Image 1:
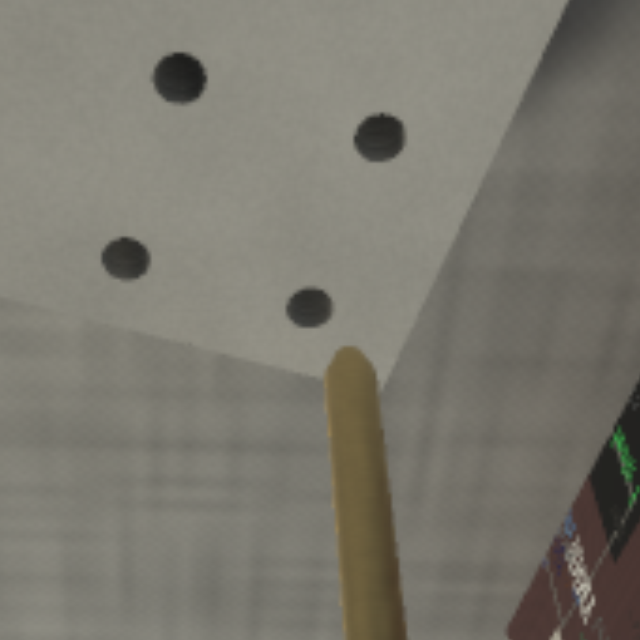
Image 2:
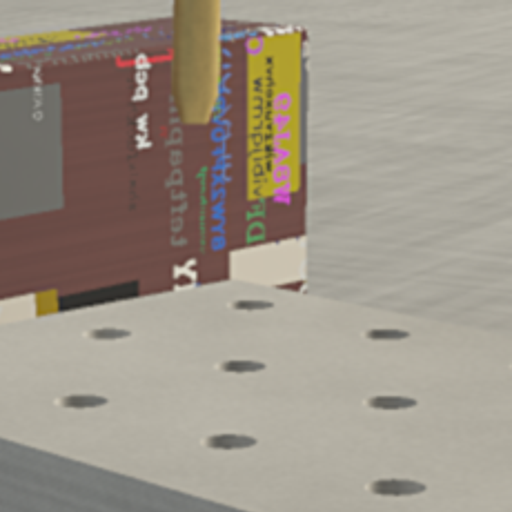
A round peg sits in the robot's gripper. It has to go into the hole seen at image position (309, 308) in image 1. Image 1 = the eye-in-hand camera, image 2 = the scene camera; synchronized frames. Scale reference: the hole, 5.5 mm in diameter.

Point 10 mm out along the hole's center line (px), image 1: (314, 358)
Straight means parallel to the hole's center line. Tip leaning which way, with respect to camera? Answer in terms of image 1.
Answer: Toward the camera.
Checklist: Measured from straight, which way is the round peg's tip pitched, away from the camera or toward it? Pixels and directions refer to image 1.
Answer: The tip is pitched 3° toward the camera.
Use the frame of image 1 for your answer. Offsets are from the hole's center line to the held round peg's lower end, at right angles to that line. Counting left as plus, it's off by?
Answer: -3.6 mm
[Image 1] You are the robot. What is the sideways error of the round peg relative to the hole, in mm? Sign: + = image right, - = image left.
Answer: +3.6 mm
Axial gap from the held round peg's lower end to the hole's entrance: 21.9 mm
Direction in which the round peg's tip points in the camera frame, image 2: [-0.01, 0.94, 0.34]
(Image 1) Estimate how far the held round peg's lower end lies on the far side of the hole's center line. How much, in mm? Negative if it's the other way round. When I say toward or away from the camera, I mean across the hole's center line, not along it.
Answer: -8.1
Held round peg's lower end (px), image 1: (348, 358)
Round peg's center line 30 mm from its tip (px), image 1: (369, 574)
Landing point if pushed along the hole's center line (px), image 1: (335, 243)
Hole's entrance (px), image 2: (250, 305)
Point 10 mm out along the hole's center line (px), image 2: (250, 219)
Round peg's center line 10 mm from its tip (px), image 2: (196, 29)
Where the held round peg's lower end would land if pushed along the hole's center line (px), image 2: (194, 316)
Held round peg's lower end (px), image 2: (194, 122)
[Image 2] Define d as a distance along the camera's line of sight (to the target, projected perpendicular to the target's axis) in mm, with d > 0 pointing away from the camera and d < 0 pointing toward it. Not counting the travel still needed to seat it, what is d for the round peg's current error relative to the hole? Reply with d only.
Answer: -6.1
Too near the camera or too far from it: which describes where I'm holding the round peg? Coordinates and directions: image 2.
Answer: Too near the camera.
